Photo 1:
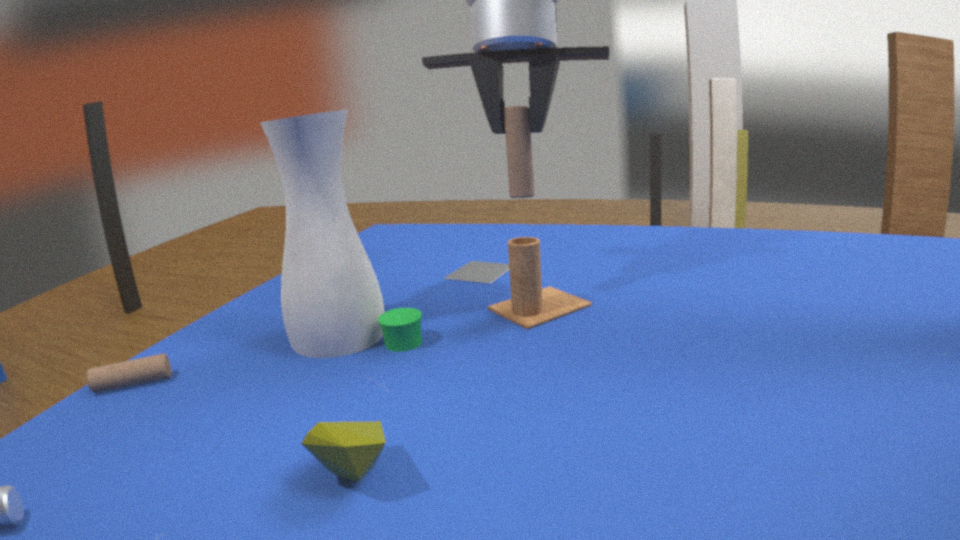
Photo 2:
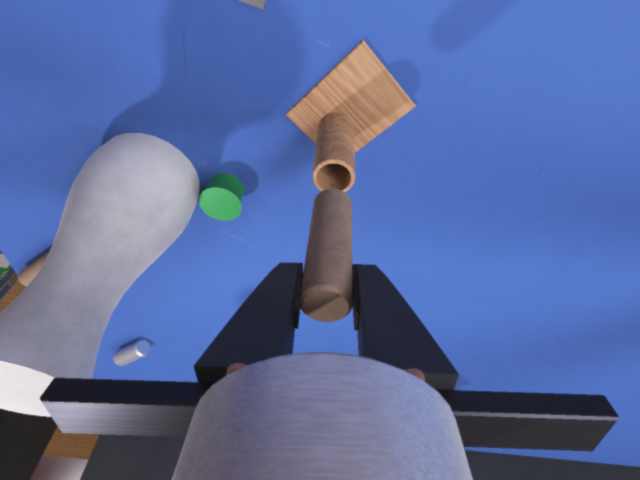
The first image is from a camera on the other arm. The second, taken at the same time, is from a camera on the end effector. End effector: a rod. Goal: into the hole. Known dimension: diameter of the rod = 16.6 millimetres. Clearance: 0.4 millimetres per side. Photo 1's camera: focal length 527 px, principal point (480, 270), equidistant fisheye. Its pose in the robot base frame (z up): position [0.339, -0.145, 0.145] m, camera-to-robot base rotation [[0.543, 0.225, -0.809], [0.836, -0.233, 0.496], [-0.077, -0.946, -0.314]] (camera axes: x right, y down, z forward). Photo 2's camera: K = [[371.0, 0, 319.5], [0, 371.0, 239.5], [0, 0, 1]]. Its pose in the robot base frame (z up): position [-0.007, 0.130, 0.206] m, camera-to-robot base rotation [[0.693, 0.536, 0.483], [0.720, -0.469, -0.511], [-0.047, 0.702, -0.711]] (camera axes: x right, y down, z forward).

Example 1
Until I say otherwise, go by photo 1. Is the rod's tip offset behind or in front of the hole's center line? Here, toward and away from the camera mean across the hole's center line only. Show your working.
Photo 1: leading end at (522, 197), hole at (523, 240)
Photo 2: leading end at (332, 203), hole at (333, 178)
Let g be the gap along the axis, d the offset away from photo 1's camera, and s the offset to the right in photo 1
s ≈ 0.7 mm
In photo 1 it looks 28.6 mm out along the axis: 0.96 g + 0.27 d = 28.6
In photo 2 it looks 11.0 mm out along the axis: 0.58 g - 0.81 d - 0.11 s = 11.0
Solving: g = 28.0 mm, d = 6.4 mm
Answer: Behind

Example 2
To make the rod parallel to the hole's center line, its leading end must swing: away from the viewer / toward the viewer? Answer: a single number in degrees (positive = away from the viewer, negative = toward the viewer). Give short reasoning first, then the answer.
If it were straight, the rod would be seen about 79° from end-on
It's seen about 86° from end-on
Its back end leans 86 - 79 = 7° away from the viewer, so its leading end points toward the viewer
Answer: 7
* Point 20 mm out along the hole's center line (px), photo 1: (521, 211)
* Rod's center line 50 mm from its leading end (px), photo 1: (517, 121)
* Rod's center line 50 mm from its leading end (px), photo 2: (327, 285)
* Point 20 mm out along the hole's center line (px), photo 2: (332, 203)
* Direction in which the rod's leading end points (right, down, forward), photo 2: [0.06, -0.61, 0.79]
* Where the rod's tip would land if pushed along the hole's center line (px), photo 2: (333, 167)
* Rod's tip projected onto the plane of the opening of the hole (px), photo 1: (524, 238)

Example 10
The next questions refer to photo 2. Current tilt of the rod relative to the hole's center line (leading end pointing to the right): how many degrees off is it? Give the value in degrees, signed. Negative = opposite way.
1
